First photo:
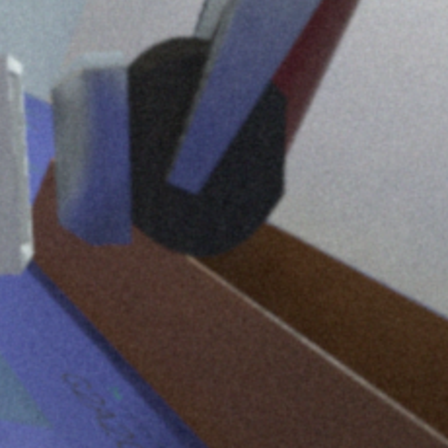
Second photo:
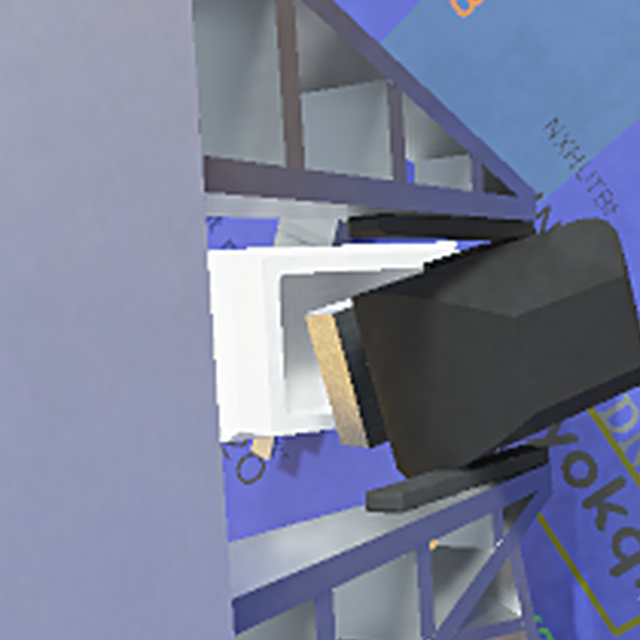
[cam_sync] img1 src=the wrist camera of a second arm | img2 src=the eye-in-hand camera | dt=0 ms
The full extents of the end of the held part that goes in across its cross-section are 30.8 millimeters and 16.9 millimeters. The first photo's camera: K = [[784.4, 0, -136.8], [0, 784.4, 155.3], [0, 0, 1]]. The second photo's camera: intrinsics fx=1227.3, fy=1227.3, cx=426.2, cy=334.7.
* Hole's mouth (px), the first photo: [21, 161]
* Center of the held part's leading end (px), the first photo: [55, 148]
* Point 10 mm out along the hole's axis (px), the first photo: [77, 158]
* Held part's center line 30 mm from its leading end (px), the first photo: [238, 139]
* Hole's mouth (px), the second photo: [388, 337]
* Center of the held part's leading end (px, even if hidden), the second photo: [400, 343]
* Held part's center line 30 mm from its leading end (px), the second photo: [546, 341]
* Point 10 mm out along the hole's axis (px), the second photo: [429, 337]
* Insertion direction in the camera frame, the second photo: [-0.55, -0.01, 0.83]
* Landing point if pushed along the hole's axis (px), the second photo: [375, 342]
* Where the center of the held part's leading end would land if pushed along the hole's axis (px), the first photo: [20, 150]
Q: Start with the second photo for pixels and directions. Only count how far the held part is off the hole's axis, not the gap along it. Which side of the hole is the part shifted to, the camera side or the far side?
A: The camera side, 2 mm.
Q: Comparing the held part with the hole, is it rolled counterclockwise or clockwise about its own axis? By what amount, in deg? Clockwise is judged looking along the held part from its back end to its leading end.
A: Counterclockwise, 13 degrees
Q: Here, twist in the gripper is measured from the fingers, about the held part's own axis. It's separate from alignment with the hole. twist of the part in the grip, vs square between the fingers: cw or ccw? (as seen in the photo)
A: ccw
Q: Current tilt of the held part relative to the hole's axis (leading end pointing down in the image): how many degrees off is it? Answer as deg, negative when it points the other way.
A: 1
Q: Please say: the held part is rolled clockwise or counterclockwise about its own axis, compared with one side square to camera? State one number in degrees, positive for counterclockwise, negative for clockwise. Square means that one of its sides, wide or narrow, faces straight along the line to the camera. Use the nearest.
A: 17
